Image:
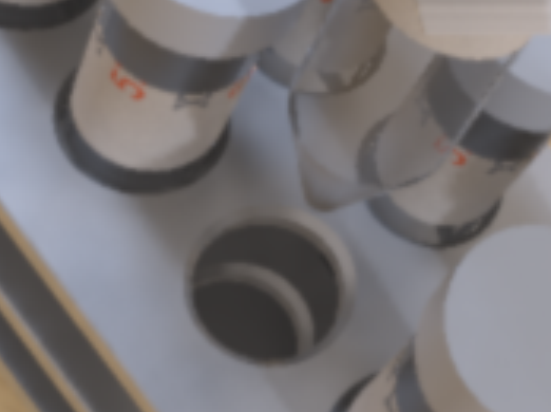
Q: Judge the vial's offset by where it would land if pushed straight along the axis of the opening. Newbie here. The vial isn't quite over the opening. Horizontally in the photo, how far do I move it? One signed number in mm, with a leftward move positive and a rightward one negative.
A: -1 mm
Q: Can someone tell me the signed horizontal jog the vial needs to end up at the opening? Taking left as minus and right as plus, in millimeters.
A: +1 mm
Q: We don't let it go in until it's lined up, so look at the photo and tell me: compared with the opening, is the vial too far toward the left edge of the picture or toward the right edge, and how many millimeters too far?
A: Toward the left edge, 1 mm
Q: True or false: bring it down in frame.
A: True
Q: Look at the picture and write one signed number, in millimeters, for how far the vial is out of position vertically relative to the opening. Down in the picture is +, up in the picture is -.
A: -1 mm
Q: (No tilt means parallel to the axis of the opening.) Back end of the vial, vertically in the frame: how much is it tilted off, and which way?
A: 7°, up
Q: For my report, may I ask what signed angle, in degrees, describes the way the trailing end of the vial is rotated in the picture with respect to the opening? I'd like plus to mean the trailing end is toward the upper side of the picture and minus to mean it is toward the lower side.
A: +7°
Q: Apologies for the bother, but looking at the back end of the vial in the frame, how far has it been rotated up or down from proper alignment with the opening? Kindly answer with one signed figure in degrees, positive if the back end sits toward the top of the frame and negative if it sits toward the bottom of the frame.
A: +7°
